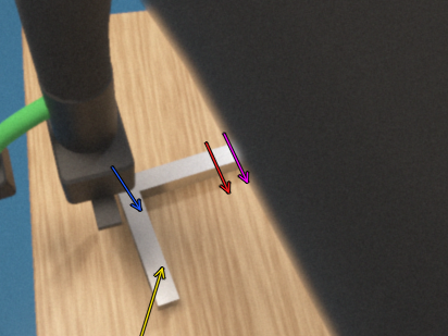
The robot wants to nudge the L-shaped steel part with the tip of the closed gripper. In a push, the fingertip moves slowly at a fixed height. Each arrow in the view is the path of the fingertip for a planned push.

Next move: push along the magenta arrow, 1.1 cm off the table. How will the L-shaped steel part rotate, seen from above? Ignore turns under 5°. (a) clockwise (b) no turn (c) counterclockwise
a
